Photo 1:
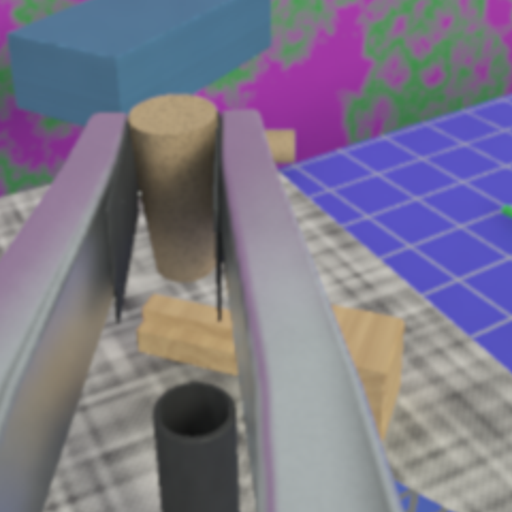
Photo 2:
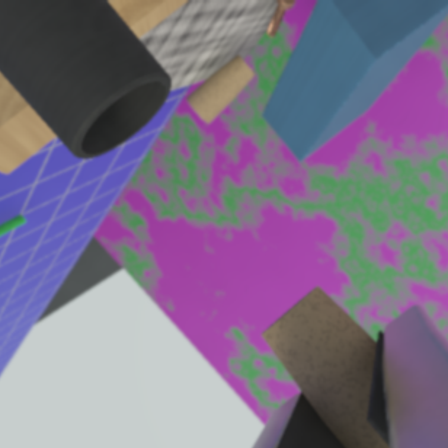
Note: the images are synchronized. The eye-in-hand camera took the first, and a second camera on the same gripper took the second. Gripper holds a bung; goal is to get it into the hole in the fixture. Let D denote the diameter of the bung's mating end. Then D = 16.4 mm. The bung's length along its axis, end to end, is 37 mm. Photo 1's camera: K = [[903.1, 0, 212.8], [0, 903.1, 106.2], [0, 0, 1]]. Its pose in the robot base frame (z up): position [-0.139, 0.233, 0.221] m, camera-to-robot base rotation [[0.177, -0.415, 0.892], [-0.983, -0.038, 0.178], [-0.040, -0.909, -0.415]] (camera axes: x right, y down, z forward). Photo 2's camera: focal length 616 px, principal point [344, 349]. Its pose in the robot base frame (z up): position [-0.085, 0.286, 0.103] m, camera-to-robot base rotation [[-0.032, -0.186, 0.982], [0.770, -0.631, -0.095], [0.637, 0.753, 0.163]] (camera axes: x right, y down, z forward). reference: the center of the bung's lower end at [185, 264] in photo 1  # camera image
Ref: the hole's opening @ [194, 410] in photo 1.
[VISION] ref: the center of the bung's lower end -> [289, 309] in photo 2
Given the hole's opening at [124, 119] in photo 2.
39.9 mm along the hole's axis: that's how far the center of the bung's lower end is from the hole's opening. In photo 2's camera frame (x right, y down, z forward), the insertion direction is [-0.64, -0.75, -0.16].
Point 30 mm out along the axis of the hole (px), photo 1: [187, 304]
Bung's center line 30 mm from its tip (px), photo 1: [175, 142]
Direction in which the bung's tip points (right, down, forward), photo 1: [0.06, 0.89, 0.44]
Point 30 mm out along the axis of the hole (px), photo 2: [250, 265]
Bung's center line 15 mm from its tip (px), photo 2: [346, 375]
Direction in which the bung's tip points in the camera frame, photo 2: [-0.65, -0.75, -0.13]
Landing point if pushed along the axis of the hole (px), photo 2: [127, 119]
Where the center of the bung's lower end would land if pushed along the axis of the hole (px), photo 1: [194, 406]

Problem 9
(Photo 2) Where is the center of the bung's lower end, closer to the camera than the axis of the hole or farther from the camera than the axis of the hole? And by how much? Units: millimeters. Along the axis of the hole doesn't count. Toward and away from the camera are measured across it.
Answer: Farther, 1.1 mm

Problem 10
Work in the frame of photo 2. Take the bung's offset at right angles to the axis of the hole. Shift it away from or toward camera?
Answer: Toward

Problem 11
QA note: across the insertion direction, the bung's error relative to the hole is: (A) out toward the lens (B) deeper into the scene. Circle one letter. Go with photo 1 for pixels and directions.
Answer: B
